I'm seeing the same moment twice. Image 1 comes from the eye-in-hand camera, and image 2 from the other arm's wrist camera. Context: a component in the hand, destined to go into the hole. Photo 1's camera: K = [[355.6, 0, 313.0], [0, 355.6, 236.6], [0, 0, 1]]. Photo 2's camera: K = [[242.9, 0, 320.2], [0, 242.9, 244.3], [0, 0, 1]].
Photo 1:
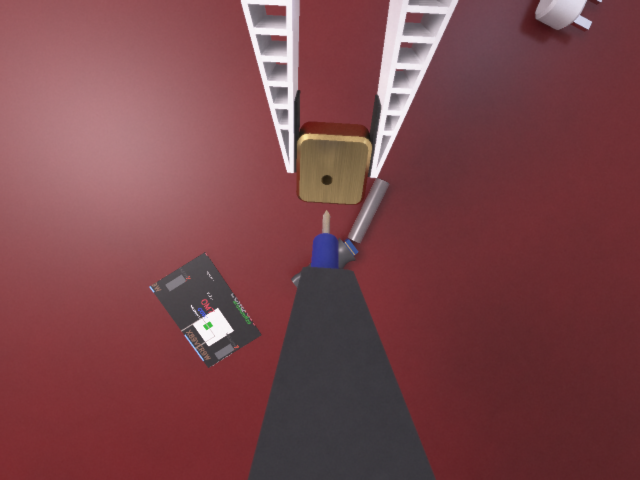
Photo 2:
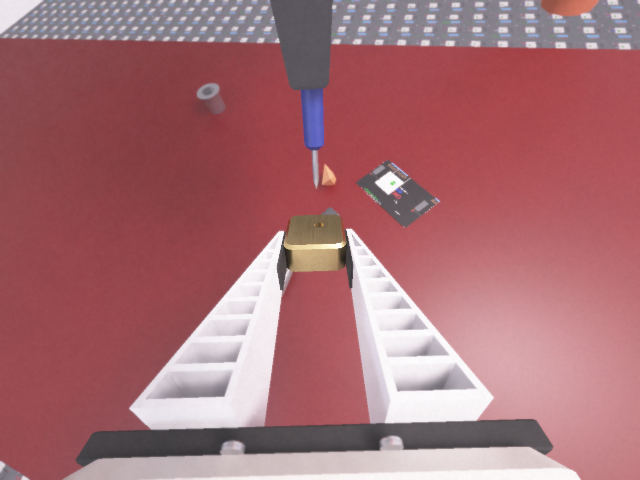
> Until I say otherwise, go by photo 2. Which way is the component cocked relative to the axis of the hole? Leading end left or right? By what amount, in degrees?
0°

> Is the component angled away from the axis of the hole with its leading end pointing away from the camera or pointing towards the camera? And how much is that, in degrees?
Away, 1°

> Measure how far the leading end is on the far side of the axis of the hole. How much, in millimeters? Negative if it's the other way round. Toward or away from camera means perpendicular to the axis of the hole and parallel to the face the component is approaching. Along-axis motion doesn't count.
+2.9
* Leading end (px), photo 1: (326, 210)
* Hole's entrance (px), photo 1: (326, 180)
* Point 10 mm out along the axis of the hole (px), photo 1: (326, 191)
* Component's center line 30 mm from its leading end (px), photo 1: (325, 258)
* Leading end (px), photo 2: (316, 188)
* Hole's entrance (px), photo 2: (318, 224)
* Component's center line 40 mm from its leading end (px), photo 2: (312, 98)
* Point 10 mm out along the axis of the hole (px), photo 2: (318, 208)
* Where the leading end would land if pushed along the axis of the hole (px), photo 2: (317, 222)
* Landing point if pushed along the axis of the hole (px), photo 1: (327, 185)
